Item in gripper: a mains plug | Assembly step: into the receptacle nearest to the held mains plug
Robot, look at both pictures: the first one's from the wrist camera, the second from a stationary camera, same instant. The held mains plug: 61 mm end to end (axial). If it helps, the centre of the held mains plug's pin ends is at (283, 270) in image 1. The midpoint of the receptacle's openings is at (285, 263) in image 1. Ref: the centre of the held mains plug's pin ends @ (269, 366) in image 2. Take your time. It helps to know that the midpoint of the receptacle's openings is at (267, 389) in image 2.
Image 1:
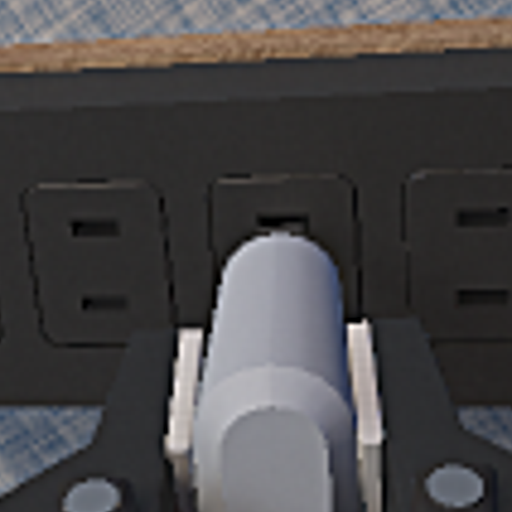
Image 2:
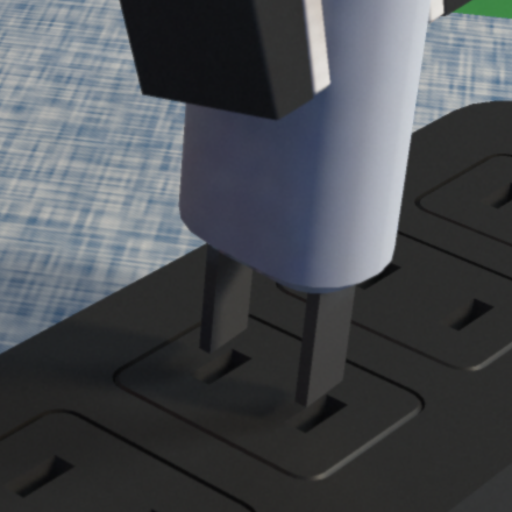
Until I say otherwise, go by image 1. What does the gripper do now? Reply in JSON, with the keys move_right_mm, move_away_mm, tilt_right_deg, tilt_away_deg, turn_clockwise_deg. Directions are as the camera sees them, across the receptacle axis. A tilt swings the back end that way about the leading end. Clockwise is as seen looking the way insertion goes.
{"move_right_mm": 0.0, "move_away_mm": 0.0, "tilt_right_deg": -4, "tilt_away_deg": 5, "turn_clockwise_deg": 0}
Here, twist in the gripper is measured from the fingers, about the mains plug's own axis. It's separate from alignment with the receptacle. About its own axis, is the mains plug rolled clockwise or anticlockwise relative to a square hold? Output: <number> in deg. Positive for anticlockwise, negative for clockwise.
0.0
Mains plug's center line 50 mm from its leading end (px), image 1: (278, 435)
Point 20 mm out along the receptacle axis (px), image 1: (271, 322)
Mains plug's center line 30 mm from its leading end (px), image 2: (295, 125)
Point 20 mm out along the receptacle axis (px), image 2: (285, 224)
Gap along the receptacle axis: 2.9 mm
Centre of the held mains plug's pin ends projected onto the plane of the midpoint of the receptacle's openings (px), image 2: (267, 389)
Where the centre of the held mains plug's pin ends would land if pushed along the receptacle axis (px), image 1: (285, 263)
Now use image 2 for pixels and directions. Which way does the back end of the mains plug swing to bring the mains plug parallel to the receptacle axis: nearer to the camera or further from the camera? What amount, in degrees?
Further, 6.4°
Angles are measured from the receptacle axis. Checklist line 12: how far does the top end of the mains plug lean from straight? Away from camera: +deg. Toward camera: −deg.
-6.4°
